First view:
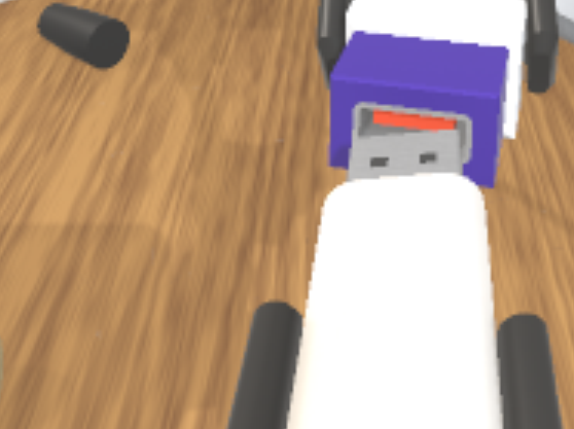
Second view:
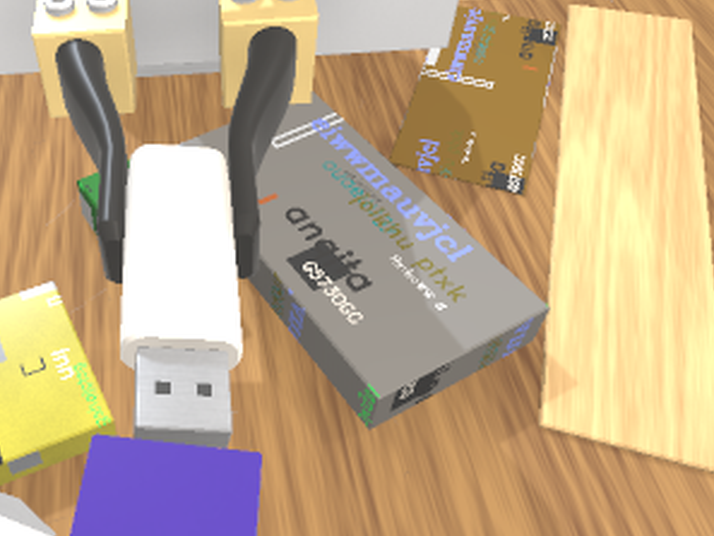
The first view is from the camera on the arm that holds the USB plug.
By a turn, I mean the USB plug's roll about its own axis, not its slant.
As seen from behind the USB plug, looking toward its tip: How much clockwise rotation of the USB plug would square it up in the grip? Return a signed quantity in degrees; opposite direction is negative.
9
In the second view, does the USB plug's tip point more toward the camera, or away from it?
Toward
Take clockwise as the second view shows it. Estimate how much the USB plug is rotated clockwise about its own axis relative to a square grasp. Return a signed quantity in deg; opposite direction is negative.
9
